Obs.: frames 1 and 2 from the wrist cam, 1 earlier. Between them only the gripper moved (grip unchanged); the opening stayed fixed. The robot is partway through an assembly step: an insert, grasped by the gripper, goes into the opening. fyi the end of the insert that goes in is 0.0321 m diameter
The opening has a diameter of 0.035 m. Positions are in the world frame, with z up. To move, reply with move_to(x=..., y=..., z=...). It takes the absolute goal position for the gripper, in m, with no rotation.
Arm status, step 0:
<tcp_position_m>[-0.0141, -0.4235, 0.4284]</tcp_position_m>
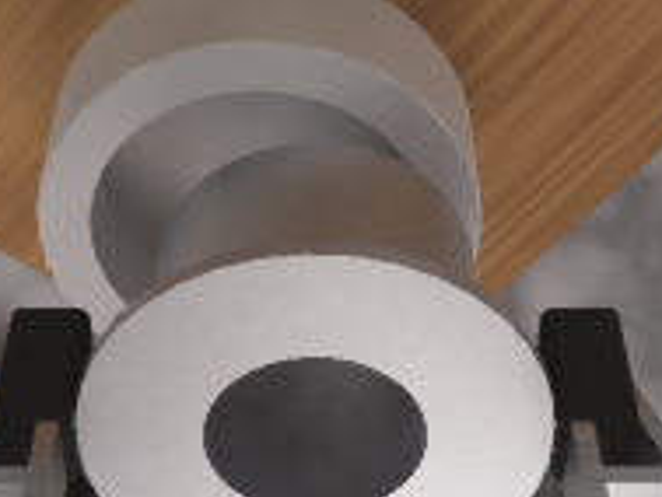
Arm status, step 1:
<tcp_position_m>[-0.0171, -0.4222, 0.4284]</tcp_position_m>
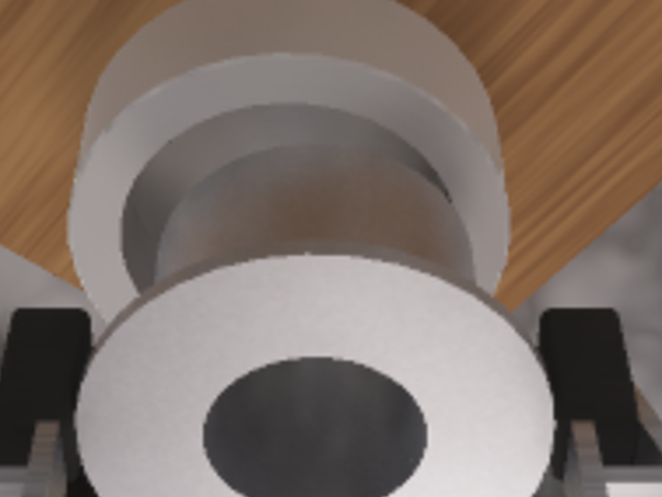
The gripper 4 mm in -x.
move_to(x=-0.0211, y=-0.4222, z=0.4284)

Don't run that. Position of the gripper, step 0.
[-0.0141, -0.4235, 0.4284]

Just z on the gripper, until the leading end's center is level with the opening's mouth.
move_to(x=-0.0171, y=-0.4222, z=0.4240)
